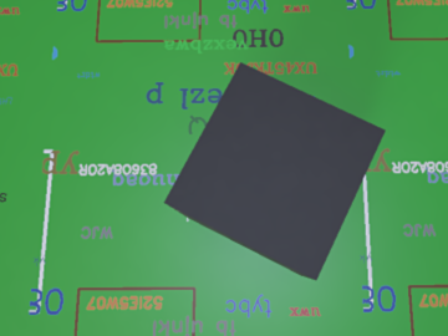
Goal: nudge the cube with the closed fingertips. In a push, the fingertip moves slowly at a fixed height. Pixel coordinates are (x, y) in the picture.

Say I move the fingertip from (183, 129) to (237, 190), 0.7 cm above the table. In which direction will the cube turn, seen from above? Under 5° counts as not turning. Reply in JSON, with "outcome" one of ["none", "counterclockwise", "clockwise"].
{"outcome": "counterclockwise"}
